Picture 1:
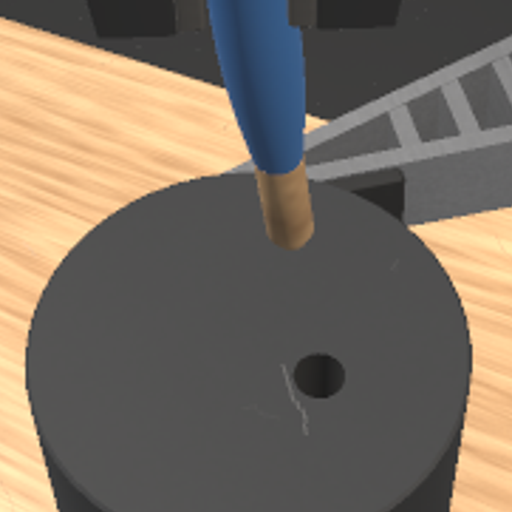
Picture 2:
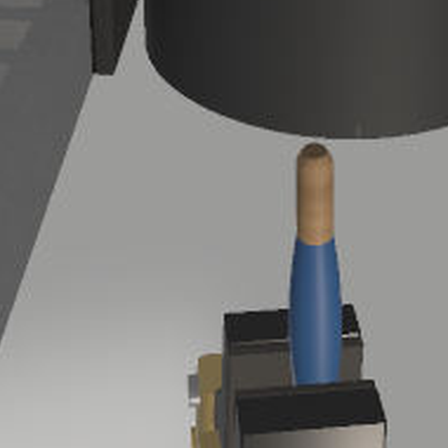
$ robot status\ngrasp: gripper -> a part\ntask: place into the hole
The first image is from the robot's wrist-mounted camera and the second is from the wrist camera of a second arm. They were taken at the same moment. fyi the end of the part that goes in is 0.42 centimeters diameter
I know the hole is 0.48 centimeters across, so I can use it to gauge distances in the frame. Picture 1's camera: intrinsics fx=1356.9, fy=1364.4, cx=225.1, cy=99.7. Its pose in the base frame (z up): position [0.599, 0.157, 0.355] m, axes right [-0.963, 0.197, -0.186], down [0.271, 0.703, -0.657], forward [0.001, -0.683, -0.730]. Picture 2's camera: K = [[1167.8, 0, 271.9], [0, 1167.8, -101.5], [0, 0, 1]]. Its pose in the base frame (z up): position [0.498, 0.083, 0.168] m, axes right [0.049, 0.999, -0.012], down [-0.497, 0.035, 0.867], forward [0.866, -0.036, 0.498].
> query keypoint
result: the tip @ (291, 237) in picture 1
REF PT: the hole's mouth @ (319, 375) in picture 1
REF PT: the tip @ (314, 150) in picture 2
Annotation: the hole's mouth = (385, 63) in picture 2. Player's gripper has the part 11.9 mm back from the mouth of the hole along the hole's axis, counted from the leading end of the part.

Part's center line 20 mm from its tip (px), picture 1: (267, 91)
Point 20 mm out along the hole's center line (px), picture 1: (321, 241)
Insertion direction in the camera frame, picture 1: [0.04, 0.69, 0.72]
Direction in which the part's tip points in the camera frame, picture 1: [0.13, 0.64, 0.75]
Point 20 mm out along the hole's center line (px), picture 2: (375, 219)
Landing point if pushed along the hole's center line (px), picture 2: (318, 56)
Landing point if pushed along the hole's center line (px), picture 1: (292, 314)
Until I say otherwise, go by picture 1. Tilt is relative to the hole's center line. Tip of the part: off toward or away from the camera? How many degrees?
Away, 3°
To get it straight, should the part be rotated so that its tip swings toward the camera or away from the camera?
Toward the camera
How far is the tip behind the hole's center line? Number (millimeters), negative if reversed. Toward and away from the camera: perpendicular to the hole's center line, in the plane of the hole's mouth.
6.8
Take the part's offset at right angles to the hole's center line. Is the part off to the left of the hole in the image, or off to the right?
It's off to the left.
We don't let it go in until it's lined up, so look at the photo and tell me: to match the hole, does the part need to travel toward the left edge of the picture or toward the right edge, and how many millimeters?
Toward the right edge, 2.6 mm
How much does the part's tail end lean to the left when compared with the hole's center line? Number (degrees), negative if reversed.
5
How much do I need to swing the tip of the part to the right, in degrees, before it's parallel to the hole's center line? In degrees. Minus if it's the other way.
-5
